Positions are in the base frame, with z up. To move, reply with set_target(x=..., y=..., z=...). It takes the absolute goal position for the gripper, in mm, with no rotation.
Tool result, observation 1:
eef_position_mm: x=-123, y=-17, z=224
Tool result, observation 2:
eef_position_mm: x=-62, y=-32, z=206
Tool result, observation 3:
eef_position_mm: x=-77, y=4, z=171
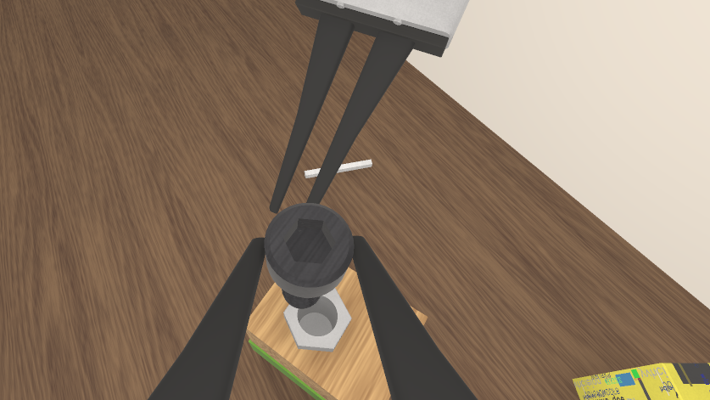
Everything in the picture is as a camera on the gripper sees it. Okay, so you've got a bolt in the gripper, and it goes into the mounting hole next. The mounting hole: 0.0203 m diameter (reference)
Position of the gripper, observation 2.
x=-62, y=-32, z=206
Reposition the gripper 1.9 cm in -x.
set_target(x=-96, y=4, z=171)
